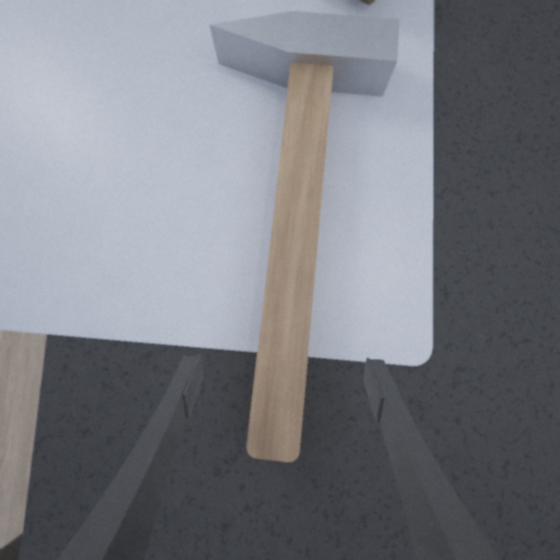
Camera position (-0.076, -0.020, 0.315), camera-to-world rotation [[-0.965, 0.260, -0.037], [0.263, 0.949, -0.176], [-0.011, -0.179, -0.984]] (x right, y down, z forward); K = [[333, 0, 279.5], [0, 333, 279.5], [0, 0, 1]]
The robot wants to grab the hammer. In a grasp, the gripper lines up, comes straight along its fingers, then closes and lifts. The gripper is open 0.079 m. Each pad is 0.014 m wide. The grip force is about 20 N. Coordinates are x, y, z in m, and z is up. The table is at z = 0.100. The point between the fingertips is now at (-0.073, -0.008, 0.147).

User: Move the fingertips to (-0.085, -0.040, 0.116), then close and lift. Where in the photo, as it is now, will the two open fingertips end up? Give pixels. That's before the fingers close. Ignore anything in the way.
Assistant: (222, 302) and (355, 304)

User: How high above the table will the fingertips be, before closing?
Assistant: 0.016 m

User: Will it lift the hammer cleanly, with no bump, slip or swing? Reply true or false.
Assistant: false
